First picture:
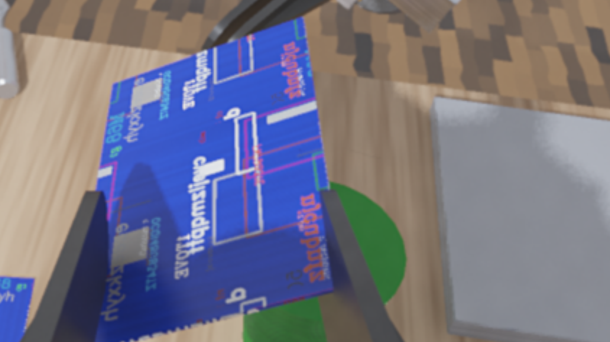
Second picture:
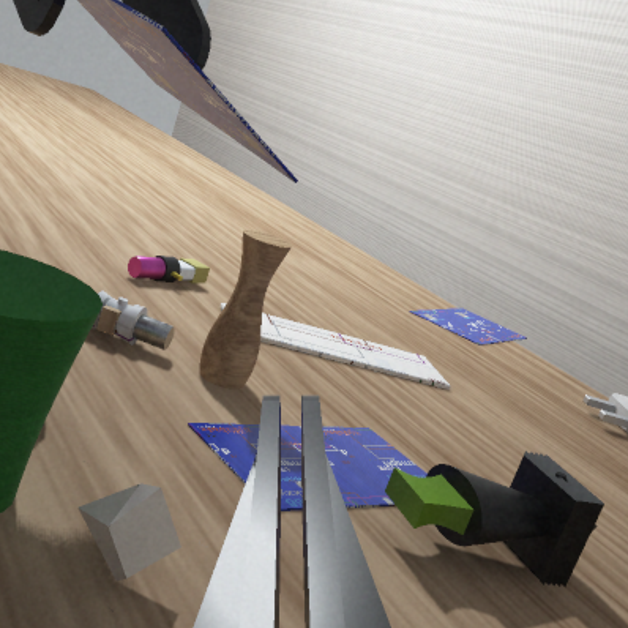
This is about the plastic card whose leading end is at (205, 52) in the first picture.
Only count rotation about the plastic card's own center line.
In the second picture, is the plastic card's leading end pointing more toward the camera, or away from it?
toward

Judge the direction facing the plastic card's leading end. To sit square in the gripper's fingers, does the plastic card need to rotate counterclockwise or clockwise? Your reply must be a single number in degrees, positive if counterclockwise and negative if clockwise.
23

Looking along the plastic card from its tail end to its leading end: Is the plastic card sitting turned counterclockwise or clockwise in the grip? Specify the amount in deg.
counterclockwise, 23°

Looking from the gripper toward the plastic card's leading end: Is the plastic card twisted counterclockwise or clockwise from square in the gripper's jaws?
counterclockwise
